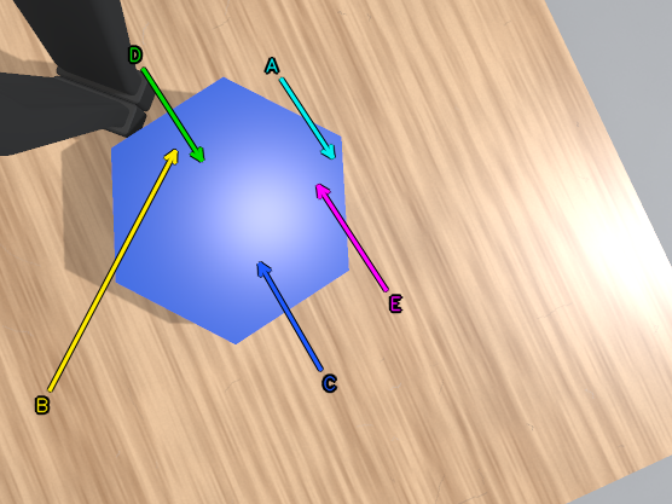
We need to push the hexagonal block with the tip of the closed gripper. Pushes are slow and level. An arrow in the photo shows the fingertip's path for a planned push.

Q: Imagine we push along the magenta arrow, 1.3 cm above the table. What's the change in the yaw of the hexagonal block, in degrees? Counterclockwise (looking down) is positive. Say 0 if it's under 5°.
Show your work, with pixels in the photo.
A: The push goes from (386, 289) to (318, 186).
In the photo, it goes mostly up.
The center of mass is at (232, 209).
The push's line passes right of the center of mass.
Pushing up, right of the center of mass, turns it counterclockwise.
Answer: 27
